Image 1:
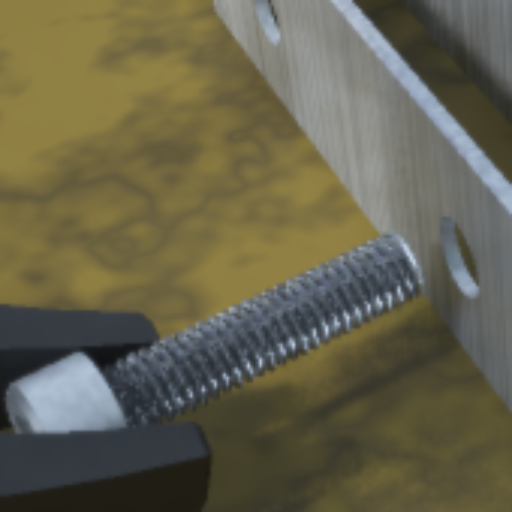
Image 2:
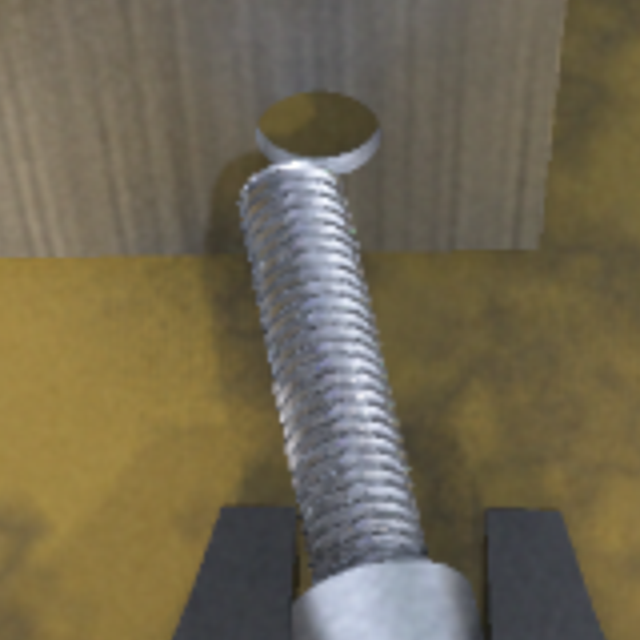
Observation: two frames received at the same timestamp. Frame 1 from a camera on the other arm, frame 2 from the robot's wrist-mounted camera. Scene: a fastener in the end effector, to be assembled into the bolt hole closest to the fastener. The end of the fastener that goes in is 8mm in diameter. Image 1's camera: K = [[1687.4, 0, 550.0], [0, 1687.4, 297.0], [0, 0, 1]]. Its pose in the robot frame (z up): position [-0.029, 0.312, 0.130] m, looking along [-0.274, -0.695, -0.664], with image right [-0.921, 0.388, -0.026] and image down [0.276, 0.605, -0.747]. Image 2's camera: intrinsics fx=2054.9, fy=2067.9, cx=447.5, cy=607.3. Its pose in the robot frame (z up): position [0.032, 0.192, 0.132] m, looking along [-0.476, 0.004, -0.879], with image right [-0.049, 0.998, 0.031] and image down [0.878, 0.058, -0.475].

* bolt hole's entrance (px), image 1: (458, 257)
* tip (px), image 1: (404, 264)
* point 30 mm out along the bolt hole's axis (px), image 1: (190, 354)
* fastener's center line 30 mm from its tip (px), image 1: (150, 388)
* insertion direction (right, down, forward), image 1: [0.88, -0.33, 0.34]
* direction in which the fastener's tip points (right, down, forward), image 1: [0.80, -0.42, 0.44]
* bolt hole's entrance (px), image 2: (318, 134)
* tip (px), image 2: (290, 195)
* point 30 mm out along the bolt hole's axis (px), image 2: (326, 482)
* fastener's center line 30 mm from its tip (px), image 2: (365, 548)
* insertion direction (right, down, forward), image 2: [-0.05, -0.88, 0.47]
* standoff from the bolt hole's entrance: 5 mm
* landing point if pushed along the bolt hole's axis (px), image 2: (290, 137)
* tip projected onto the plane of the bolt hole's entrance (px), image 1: (450, 248)
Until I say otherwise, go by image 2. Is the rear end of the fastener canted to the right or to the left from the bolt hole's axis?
right
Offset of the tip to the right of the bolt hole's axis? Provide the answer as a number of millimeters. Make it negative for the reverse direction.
-2
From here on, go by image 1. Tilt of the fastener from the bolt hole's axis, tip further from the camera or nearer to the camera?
further
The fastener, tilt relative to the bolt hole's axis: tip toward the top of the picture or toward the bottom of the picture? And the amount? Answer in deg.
up, 6°
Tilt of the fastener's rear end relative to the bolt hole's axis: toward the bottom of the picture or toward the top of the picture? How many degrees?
down, 6°
